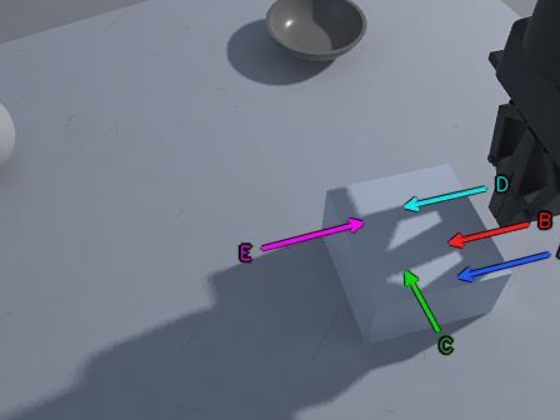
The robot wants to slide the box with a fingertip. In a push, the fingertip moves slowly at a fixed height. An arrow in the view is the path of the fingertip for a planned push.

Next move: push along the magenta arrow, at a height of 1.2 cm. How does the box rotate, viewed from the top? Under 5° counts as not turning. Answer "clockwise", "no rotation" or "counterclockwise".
clockwise

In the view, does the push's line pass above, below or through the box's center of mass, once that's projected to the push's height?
Above it

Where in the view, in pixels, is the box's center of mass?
[409, 251]

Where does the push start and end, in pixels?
From [262, 248] to [361, 223]
